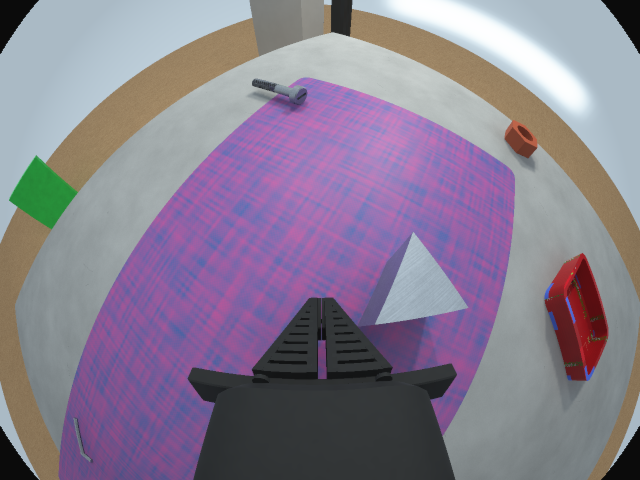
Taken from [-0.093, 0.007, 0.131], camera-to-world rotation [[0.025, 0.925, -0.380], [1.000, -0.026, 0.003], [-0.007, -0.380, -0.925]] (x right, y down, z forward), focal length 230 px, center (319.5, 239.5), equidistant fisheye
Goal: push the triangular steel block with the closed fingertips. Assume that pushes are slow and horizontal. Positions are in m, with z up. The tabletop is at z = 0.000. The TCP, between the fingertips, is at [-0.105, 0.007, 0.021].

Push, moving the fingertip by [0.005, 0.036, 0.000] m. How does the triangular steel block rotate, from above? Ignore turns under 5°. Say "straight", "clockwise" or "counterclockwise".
counterclockwise
